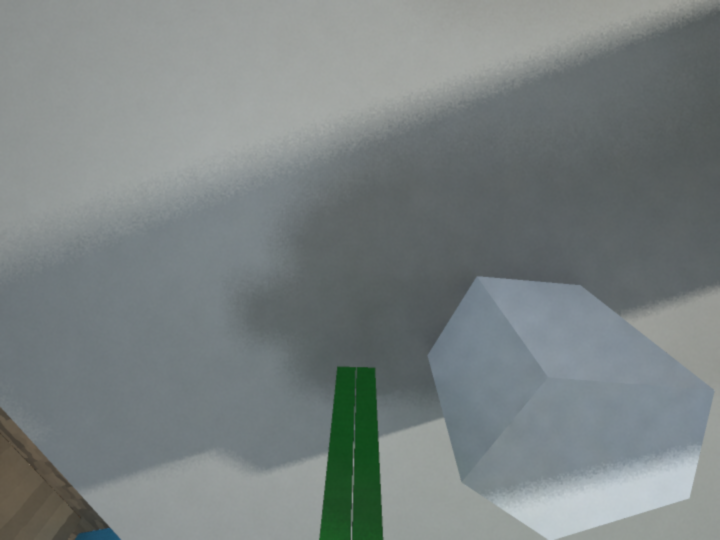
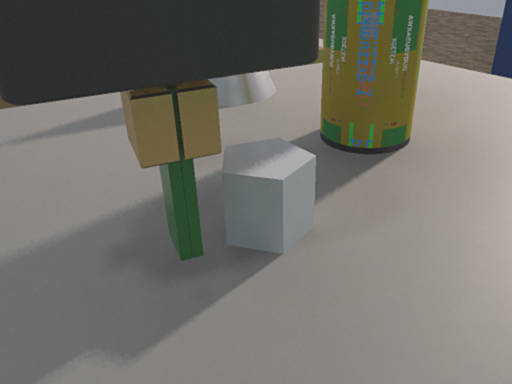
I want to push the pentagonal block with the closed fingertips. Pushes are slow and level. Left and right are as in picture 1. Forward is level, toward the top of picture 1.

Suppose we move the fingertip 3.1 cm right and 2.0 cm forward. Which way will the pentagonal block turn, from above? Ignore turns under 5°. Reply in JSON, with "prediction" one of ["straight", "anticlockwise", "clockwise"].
{"prediction": "clockwise"}
